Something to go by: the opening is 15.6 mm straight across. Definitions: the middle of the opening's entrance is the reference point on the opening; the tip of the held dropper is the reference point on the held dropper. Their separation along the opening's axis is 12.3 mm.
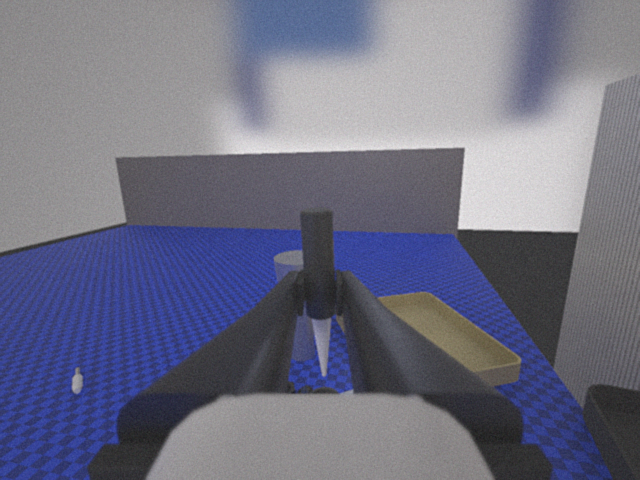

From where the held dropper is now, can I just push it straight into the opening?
Not yet. Shift the held dropper 3 mm closer to the camera. Then slide it straight in.
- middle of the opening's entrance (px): (324, 398)
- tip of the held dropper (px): (324, 375)
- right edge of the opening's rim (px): (338, 397)
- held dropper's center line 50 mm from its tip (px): (320, 291)
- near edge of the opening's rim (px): (324, 408)
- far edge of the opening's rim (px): (324, 388)
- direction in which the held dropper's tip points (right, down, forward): [0.05, 0.97, 0.25]
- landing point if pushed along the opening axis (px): (324, 394)
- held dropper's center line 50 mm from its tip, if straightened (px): (322, 290)
